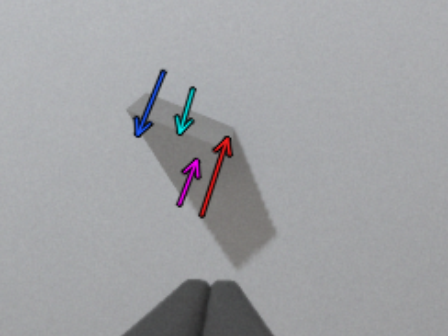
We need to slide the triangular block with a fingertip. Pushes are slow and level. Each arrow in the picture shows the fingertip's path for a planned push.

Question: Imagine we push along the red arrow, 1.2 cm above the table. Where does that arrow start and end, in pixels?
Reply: From (201, 215) to (227, 138)

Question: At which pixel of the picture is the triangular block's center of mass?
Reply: (185, 141)

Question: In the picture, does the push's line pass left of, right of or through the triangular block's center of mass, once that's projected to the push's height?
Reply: Right of it

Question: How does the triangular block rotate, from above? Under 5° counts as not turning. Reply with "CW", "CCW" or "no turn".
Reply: CCW
